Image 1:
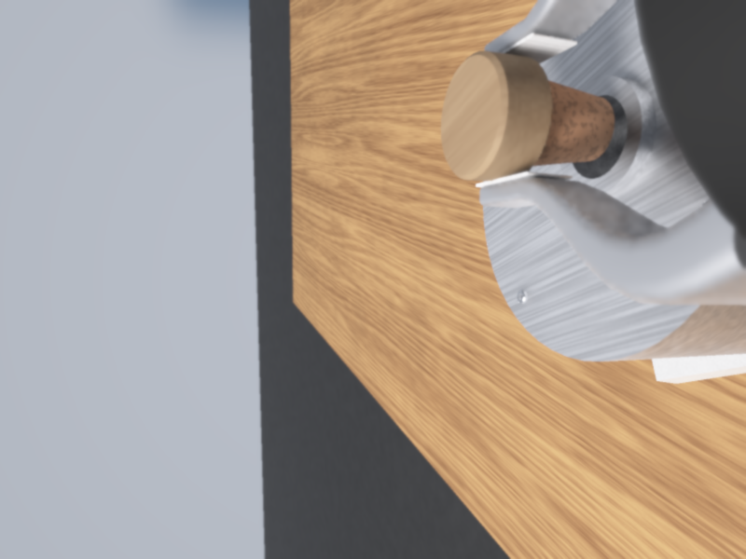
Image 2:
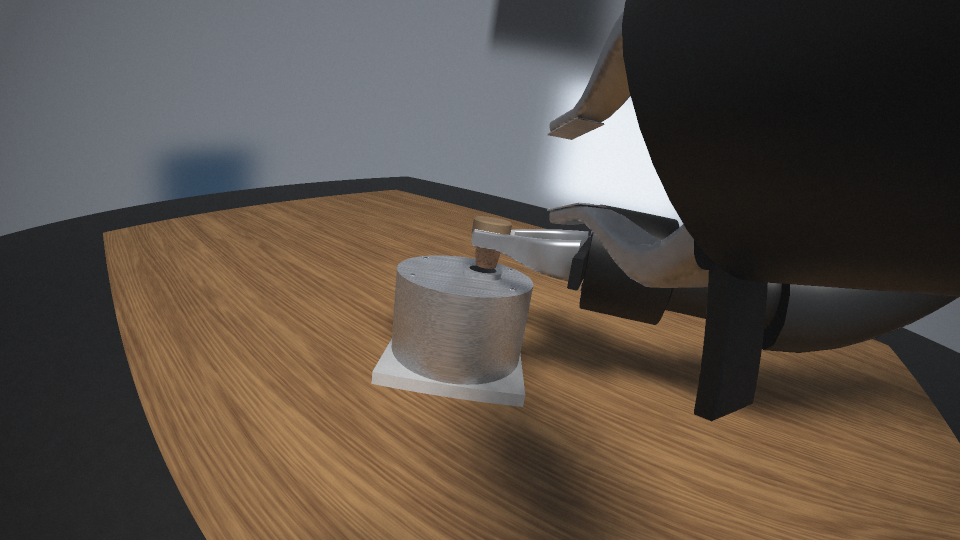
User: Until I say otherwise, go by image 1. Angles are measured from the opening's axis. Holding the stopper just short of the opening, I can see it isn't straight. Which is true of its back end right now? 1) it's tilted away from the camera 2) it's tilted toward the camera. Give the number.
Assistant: 2
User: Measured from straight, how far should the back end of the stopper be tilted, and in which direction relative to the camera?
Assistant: 2°, away from the camera
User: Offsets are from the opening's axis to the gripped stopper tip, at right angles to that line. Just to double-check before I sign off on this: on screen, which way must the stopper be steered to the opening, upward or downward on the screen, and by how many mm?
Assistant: Downward, 2 mm
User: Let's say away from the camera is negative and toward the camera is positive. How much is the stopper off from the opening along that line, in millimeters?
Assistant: +1 mm
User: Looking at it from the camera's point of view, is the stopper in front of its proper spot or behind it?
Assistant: front
